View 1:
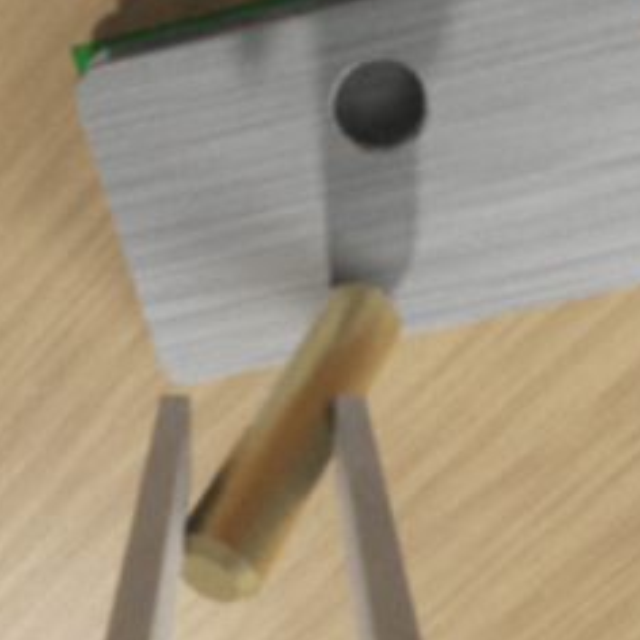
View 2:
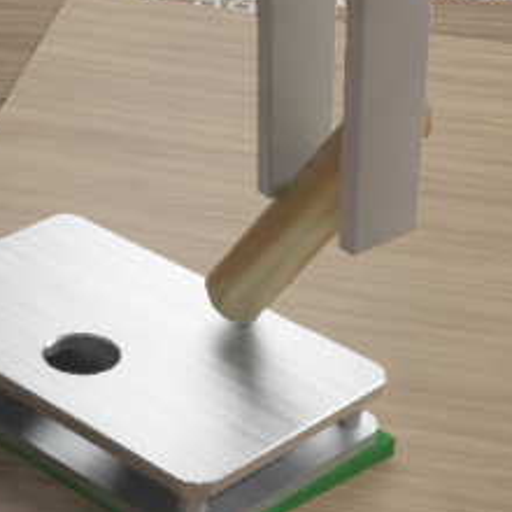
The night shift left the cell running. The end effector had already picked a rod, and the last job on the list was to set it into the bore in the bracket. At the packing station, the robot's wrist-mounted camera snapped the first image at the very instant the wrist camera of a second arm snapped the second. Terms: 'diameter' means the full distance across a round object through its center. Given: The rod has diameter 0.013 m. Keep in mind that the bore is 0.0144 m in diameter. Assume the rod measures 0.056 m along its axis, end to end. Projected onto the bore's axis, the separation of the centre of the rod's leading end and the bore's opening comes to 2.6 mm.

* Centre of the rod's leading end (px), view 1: x=368, y=307
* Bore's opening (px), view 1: x=380, y=106
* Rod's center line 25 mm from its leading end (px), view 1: x=304, y=415
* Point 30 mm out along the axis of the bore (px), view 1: x=401, y=165
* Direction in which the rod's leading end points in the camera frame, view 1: [0.43, -0.60, 0.68]
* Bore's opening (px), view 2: x=81, y=353
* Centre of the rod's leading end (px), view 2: x=227, y=303
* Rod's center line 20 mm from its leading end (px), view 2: x=287, y=235
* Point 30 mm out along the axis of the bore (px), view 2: x=87, y=209
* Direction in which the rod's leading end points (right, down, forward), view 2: [-0.47, 0.49, 0.73]
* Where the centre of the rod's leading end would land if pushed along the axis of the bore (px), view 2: x=225, y=314
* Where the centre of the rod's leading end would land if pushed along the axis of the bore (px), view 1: x=366, y=301
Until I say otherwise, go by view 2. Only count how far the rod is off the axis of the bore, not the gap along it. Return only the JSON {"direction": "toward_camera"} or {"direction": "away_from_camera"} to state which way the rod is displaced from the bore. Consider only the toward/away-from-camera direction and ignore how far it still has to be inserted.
{"direction": "away_from_camera"}
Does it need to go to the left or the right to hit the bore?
left
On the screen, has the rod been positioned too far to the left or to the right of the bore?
It has been positioned too far to the right.
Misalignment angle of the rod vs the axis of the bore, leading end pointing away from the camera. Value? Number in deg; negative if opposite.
12
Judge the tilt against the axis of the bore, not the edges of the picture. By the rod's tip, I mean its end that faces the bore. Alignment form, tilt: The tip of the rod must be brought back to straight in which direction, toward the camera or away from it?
The tip must be brought back 12° toward the camera.
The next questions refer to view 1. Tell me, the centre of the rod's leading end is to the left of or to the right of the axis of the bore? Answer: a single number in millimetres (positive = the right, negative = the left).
-10
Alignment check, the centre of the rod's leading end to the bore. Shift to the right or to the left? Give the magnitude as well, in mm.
10 mm right
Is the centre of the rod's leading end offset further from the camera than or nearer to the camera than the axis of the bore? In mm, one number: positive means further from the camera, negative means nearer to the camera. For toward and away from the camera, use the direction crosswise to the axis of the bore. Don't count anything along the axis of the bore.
31
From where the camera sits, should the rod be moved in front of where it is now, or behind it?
in front
